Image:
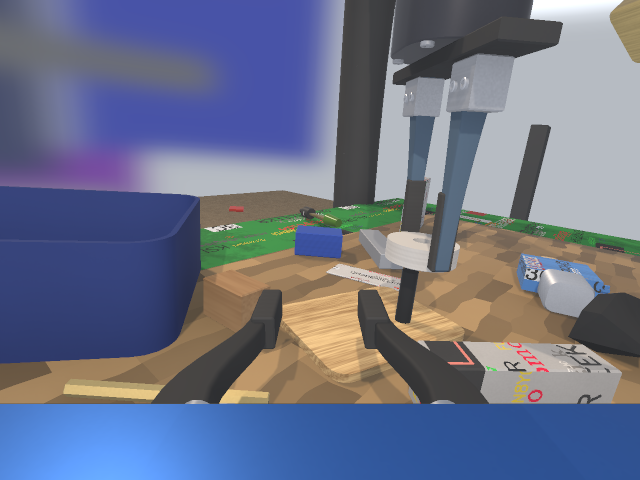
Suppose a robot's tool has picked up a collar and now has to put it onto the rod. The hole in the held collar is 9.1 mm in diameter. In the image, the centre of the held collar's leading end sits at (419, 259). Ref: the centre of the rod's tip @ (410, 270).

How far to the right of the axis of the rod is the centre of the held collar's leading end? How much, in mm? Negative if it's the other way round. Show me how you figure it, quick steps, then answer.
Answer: Leading end at (419, 259), rod at (410, 270)
Gap along the axis ≈ 7.2 mm
Pushed straight on, it lands at (417, 273)
Its miss has a component of 7.0 px right
Scale that way ≈ 2.09 px/mm
Offset = 7.0 / 2.09 = 3.3 mm
Final answer: +3.3

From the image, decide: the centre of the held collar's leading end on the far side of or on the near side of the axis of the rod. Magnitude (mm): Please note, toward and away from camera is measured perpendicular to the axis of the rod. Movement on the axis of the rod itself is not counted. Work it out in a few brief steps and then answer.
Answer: Leading end at (419, 259), rod at (410, 270)
Gap along the axis ≈ 7.2 mm
Pushed straight on, it lands at (417, 273)
Its miss has a component of 1.7 px to the near side
Scale that way ≈ 0.66 px/mm
Offset = 1.7 / 0.66 = 2.6 mm
Final answer: 2.6 mm to the near side

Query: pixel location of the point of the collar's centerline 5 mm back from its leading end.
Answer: (421, 250)

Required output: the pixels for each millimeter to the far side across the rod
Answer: 0.6

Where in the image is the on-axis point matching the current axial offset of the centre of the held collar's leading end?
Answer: (412, 257)
